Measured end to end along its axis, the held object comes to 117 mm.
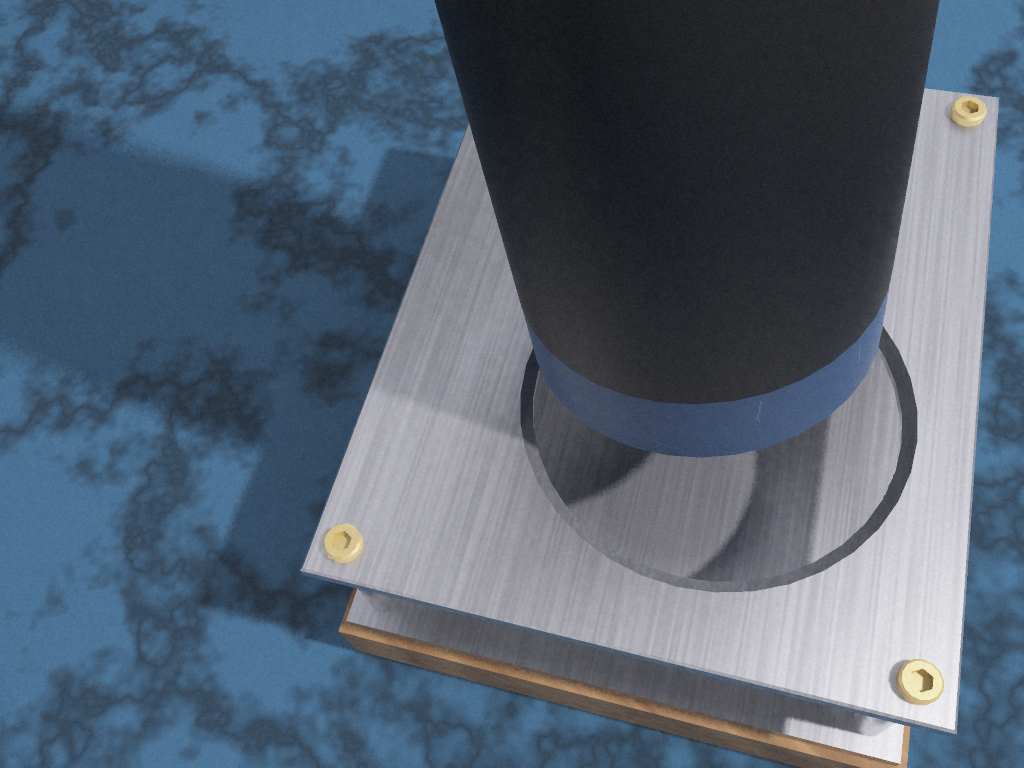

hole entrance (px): (714, 401)
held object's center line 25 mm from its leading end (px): (694, 207)
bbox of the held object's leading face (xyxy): [547, 205, 867, 452]
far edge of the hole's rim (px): (737, 253)
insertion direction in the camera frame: [0.09, 0.47, 0.88]
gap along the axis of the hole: 5 mm
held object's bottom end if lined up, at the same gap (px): (717, 385)
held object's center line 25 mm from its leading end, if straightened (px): (714, 224)
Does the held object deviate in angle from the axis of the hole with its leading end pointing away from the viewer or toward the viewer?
toward
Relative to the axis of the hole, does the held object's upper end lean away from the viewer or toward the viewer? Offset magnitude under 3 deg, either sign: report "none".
away
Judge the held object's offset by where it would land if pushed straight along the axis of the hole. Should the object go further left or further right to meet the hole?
right
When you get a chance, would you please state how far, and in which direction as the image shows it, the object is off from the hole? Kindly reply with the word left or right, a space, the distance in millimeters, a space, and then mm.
left 4 mm
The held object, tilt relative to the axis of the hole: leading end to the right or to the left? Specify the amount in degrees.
7 deg right
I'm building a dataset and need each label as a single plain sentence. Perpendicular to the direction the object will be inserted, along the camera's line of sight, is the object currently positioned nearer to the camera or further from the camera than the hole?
It is positioned further from the camera.
